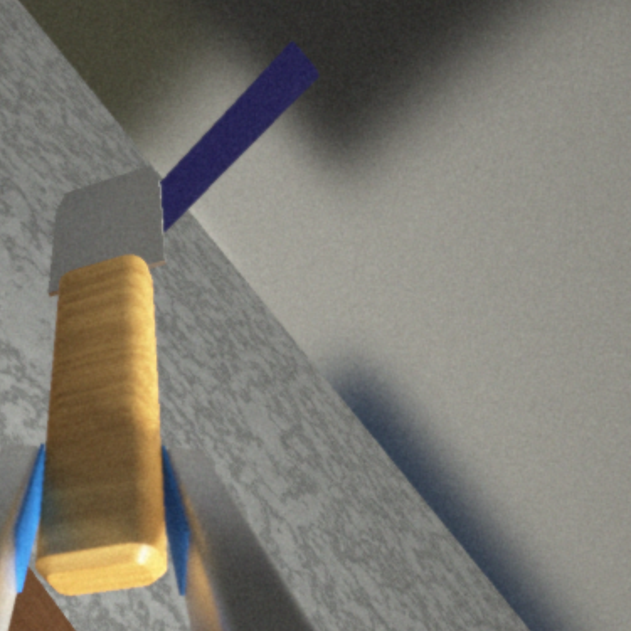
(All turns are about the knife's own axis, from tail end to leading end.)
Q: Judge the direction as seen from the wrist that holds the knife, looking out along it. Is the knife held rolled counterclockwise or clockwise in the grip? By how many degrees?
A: 20 deg counterclockwise
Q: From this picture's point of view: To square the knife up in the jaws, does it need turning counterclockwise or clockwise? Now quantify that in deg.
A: 20 deg clockwise
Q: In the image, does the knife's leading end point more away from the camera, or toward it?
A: Away
